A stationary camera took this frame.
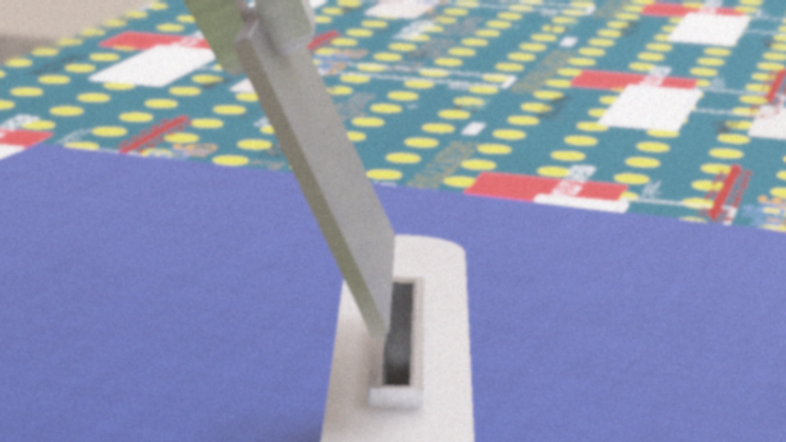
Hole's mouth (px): [398, 328]
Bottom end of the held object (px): [385, 284]
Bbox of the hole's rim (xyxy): [380, 278, 413, 385]
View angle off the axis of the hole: 73°
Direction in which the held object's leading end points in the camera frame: [0.39, 0.86, 0.32]
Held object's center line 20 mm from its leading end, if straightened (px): [389, 149]
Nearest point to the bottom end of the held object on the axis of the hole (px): [399, 274]
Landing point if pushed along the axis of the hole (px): [384, 338]
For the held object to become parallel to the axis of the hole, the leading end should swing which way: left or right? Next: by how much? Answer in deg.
26° left
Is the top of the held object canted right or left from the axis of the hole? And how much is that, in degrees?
26° left
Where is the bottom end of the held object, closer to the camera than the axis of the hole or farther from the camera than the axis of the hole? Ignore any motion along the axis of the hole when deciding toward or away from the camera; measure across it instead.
Closer
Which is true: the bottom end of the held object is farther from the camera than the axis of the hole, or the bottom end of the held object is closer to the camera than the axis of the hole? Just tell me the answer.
Closer
